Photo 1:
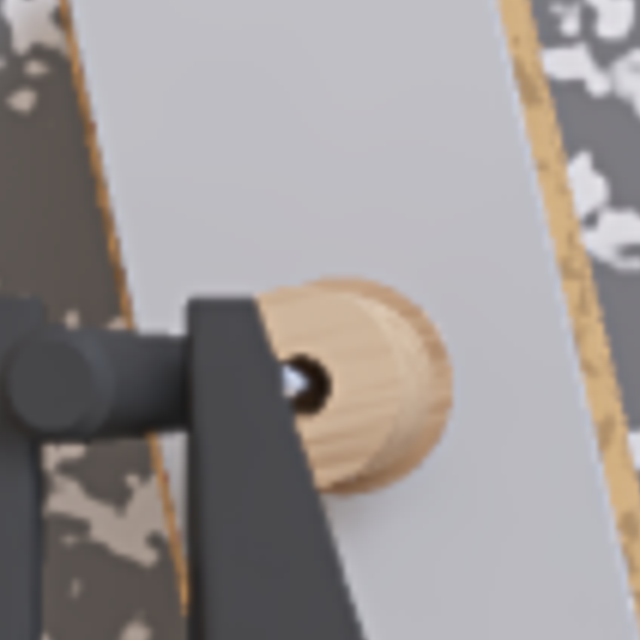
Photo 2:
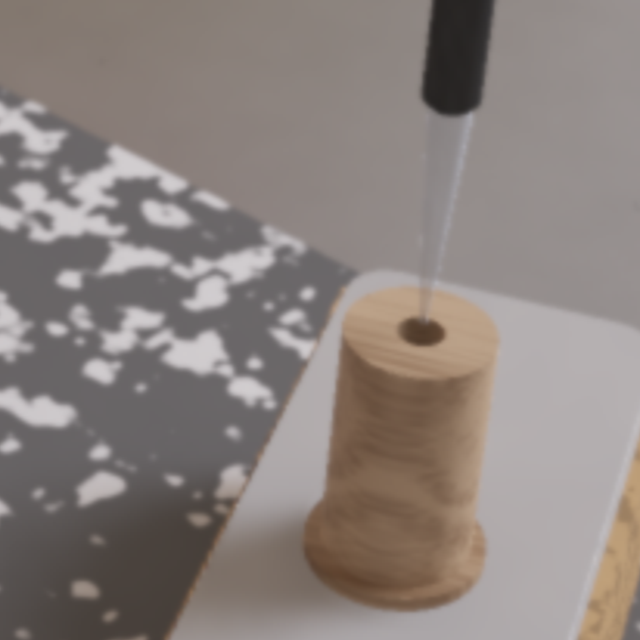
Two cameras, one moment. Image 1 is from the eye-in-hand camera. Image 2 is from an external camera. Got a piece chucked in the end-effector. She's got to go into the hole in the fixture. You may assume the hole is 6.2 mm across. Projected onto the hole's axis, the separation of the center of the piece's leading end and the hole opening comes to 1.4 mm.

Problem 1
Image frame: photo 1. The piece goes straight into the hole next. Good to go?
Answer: Yes. It's lined up and straight, so push it straight in.
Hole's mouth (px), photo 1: (300,386)
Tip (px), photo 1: (298,383)
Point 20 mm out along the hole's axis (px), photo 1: (268,386)
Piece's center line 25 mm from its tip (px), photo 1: (258,383)
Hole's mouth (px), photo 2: (420,331)
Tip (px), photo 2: (423,321)
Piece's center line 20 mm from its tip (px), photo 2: (440,184)
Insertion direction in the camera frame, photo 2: [-0.08, 0.90, 0.43]
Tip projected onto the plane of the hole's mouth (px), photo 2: (421,330)
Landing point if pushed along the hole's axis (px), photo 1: (300,383)
